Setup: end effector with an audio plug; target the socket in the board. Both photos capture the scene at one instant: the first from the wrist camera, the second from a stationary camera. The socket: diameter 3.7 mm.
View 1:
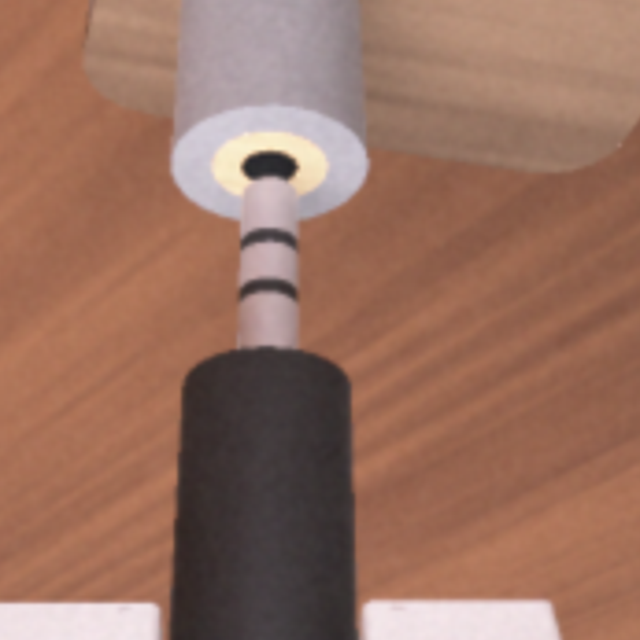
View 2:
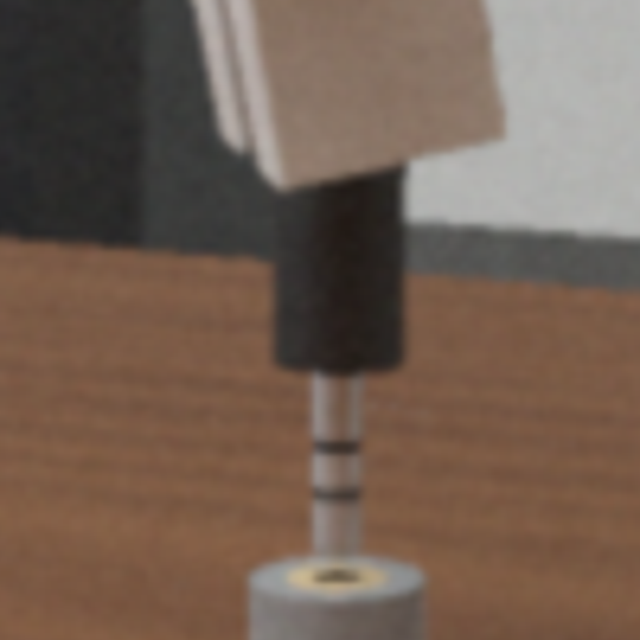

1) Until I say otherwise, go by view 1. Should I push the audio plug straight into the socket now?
Yes. It's lined up and straight, so slide it straight in.
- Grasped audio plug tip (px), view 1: (269, 187)
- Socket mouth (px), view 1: (269, 166)
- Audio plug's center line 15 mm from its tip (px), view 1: (266, 405)
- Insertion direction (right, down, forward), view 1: [-0.02, -0.74, 0.67]
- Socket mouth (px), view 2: (337, 577)
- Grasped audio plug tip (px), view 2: (337, 555)
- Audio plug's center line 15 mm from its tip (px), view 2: (338, 349)
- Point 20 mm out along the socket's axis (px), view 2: (337, 302)
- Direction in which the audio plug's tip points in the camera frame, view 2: [-0.01, 0.99, 0.12]
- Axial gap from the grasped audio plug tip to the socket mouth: 1.6 mm
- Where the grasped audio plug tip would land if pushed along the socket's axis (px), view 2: (337, 577)
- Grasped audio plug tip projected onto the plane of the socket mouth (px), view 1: (269, 166)
